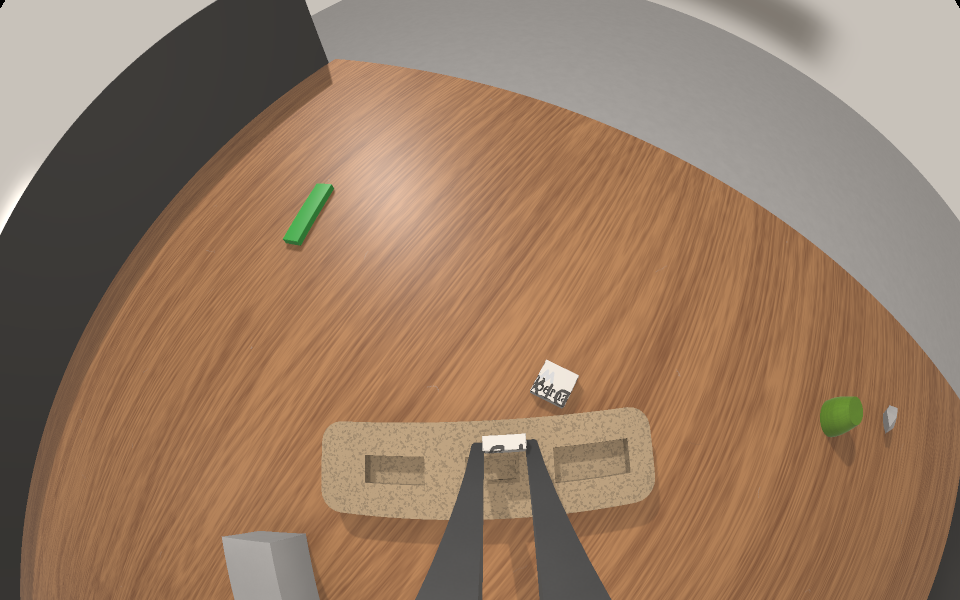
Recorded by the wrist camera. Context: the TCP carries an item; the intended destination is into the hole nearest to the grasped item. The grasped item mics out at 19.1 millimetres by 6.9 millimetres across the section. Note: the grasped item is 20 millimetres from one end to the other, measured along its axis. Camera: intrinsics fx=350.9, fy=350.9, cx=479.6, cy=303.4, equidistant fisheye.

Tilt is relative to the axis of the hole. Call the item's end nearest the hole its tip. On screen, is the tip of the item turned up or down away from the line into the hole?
down
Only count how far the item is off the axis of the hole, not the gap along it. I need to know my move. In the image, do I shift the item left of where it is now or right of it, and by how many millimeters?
Left of it, 6.0 mm
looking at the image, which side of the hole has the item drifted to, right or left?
right
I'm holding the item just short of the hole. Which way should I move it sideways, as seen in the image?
Left.
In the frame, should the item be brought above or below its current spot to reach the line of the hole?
Below
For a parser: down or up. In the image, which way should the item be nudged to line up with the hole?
down
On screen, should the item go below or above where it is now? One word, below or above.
below
